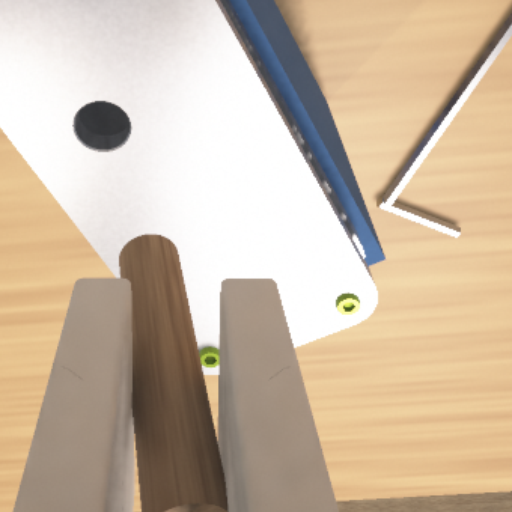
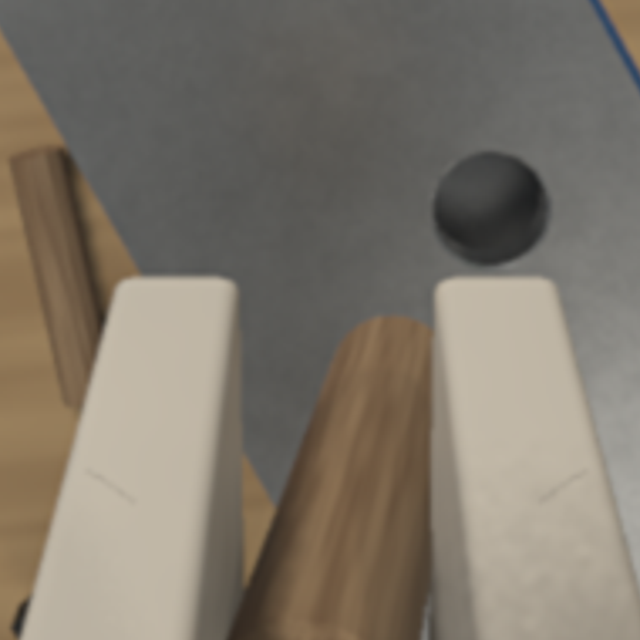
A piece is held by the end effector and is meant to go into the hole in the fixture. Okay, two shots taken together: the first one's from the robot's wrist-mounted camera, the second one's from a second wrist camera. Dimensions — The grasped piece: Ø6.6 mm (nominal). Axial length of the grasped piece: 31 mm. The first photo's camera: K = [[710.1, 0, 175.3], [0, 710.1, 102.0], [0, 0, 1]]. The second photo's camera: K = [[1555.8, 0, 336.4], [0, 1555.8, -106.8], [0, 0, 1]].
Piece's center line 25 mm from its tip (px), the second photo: (329, 628)
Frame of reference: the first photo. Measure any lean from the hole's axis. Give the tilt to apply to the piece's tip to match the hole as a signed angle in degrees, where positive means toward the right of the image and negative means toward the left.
+8.2°
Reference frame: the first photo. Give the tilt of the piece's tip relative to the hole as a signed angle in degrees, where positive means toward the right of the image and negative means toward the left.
-8.2°
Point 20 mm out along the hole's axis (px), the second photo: (530, 294)
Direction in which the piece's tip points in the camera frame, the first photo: [-0.13, -0.45, 0.88]
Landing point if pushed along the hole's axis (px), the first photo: (159, 121)
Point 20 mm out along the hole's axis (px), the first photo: (84, 205)
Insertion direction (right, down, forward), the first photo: [0.02, -0.46, 0.89]
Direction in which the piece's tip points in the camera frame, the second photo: [0.13, -0.05, 0.99]
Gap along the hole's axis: 31.1 mm
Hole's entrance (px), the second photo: (491, 209)
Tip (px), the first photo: (148, 258)
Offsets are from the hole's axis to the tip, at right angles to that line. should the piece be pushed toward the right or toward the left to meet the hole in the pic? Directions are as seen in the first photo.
toward the left
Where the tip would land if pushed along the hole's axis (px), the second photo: (371, 224)
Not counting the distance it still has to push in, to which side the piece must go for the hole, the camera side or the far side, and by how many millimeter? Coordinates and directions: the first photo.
To the far side, 2.3 mm.
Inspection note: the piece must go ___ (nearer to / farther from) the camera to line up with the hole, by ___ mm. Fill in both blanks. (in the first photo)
Farther from, 2.3 mm
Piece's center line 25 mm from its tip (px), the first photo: (178, 461)
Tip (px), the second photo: (394, 378)
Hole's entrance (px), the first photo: (102, 127)
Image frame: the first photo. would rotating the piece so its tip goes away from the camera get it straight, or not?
no
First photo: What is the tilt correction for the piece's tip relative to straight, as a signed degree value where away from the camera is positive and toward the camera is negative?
-1.6°
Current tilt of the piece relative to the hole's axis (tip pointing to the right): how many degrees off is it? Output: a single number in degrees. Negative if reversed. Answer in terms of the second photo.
+8.1
